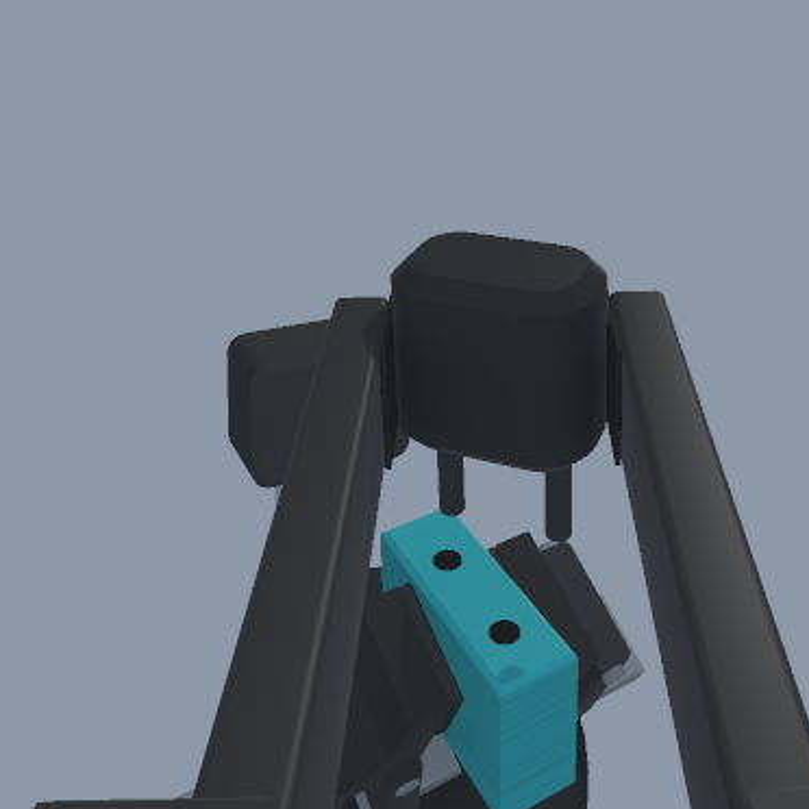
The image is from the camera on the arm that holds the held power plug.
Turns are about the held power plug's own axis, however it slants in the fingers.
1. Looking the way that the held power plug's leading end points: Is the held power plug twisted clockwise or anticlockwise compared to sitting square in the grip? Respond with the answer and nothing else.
clockwise
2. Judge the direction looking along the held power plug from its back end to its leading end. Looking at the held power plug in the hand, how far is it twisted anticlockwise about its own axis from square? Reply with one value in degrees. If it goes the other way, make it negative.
-22
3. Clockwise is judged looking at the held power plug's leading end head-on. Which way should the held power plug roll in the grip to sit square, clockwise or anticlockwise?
clockwise
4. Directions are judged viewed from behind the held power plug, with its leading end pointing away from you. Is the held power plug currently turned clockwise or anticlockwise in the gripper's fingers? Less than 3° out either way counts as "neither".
clockwise
